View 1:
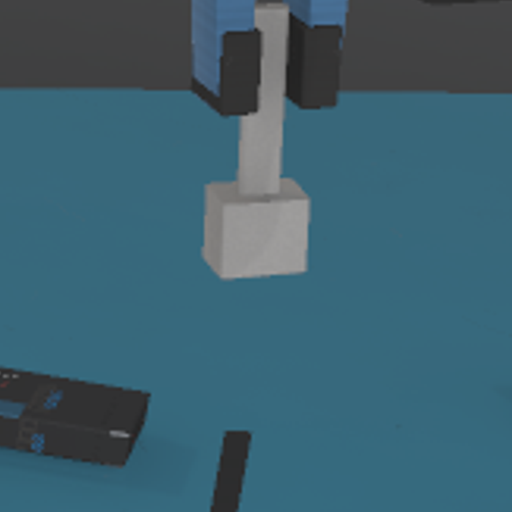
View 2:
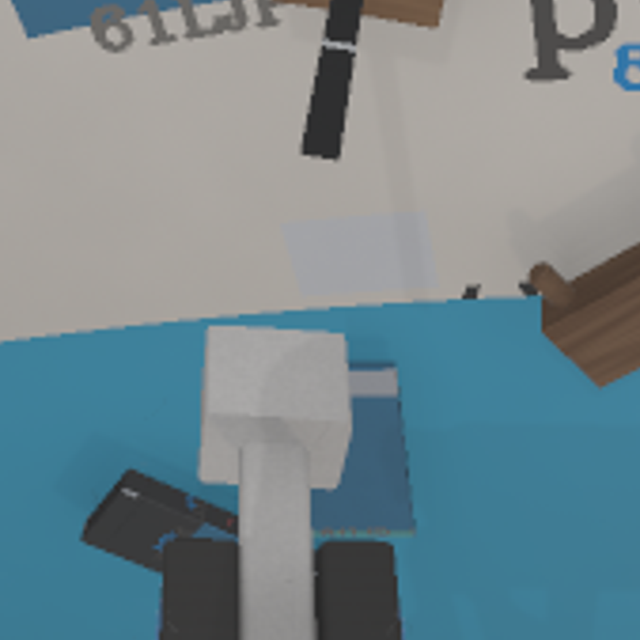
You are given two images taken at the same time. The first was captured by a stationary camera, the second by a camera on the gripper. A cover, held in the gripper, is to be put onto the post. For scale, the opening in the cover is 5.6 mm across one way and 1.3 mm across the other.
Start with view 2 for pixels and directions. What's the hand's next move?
Swing the cover's tail end 8° left and 2° away from the camera, pivoting on its leading end. Move the cover 0.14 cm right and 1.15 cm towards the camera. Then push it straight on.
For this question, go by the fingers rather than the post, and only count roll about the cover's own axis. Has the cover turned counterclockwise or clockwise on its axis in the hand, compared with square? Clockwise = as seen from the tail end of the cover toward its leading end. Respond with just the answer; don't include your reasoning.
Clockwise
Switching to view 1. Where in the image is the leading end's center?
[254, 265]
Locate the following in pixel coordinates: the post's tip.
[238, 432]
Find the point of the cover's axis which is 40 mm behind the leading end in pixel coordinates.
[265, 58]
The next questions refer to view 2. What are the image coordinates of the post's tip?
[320, 154]
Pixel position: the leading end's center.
[271, 362]
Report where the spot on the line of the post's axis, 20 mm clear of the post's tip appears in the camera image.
[303, 251]
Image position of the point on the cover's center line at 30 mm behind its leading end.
[276, 565]
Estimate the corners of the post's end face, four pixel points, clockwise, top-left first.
[301, 148], [339, 155], [338, 160], [300, 154]
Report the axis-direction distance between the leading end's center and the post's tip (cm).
2.83 cm
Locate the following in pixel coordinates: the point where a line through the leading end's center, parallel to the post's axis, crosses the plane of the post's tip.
[297, 217]
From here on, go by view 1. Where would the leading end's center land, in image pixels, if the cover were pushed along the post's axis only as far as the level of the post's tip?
[227, 410]
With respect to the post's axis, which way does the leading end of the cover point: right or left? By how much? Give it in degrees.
Right, 7°
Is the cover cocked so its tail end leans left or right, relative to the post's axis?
Left
